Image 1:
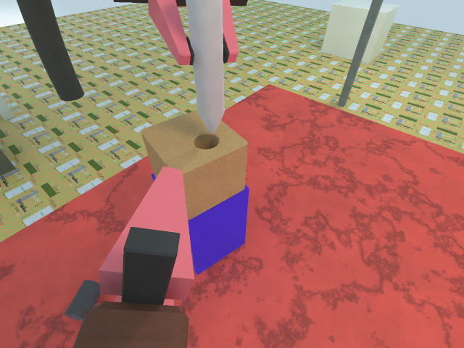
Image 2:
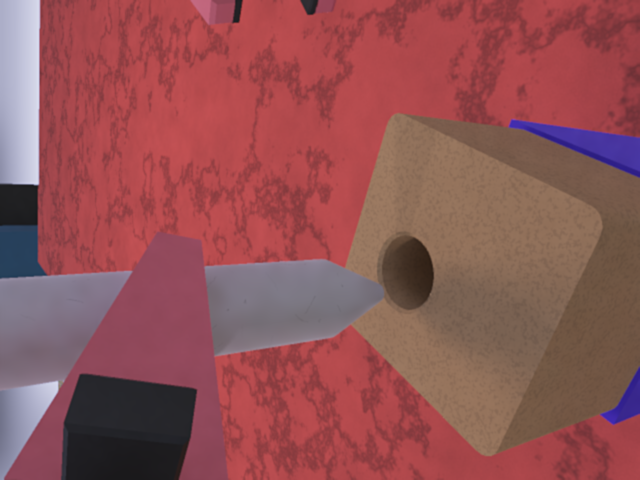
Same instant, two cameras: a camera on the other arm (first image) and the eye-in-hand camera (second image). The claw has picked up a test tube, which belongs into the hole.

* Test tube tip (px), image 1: (212, 131)
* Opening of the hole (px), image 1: (206, 140)
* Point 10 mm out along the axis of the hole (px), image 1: (205, 129)
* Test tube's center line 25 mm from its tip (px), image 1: (210, 102)
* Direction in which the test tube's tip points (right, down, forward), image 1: [-0.01, 0.71, 0.70]
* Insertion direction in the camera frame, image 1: [-0.01, 0.71, 0.70]
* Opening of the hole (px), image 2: (403, 272)
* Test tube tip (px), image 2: (377, 292)
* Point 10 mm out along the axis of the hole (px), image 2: (375, 275)
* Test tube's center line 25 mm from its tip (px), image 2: (298, 301)
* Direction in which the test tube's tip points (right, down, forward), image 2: [0.81, -0.03, 0.58]
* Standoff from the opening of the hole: 6 mm
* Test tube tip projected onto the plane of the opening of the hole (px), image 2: (396, 290)
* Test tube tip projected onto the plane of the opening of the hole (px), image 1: (212, 138)

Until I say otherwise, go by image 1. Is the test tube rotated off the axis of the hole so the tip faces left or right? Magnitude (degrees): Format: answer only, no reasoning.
0 degrees

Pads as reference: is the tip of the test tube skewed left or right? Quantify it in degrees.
5 degrees right

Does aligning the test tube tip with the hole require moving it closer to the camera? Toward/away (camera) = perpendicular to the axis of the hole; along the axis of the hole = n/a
Yes

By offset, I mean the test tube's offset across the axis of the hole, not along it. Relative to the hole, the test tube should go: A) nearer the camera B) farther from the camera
A

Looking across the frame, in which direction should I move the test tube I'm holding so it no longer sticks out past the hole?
To the left.

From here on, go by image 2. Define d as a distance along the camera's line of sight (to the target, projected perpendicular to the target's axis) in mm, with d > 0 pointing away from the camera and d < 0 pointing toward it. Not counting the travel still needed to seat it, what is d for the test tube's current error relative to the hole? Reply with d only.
4

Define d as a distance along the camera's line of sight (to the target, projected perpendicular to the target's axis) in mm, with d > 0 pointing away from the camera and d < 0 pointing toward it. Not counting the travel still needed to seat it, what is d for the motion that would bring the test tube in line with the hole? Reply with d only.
-4
